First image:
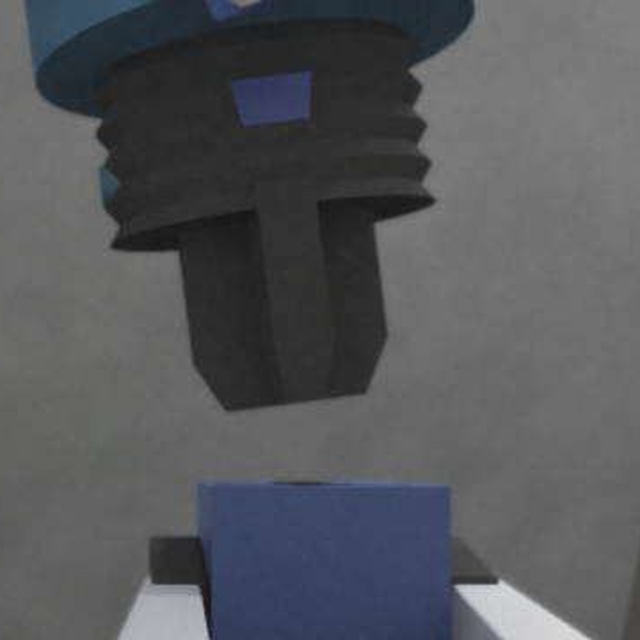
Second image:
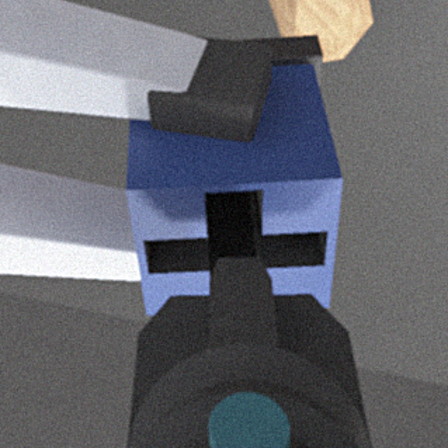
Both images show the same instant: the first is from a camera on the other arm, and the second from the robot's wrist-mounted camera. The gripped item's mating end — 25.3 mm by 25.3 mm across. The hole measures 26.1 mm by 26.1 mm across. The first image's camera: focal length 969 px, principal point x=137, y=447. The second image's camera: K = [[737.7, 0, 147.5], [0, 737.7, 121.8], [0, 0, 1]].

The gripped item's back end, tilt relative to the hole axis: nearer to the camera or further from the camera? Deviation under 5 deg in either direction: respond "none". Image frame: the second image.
nearer
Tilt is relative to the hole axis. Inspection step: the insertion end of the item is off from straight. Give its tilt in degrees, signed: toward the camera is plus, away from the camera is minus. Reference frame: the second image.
-8°
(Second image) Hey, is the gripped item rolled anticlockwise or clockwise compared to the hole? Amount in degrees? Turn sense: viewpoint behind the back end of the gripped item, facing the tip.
0 deg
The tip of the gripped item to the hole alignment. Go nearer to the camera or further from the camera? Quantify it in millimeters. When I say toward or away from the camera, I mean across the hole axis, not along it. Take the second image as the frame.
2.0 mm further
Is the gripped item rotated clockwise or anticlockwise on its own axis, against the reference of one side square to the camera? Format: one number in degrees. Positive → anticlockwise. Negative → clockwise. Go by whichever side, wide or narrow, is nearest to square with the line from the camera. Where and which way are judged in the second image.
-1
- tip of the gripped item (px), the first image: x=294, y=403
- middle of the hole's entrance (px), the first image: x=309, y=483
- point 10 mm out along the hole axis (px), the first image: x=309, y=409
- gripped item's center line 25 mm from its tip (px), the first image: x=271, y=218
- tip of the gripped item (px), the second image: x=240, y=308
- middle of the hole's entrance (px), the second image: x=235, y=253
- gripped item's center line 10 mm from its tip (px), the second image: x=243, y=371
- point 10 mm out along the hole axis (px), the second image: x=240, y=312
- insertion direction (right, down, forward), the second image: [0.02, -0.66, 0.76]
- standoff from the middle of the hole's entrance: 10.8 mm
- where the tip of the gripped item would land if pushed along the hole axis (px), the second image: x=234, y=244
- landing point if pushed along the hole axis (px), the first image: x=294, y=483
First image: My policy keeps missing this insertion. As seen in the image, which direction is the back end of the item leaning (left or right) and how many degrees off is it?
Left, 7 degrees
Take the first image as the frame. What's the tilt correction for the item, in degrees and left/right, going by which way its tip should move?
7° left
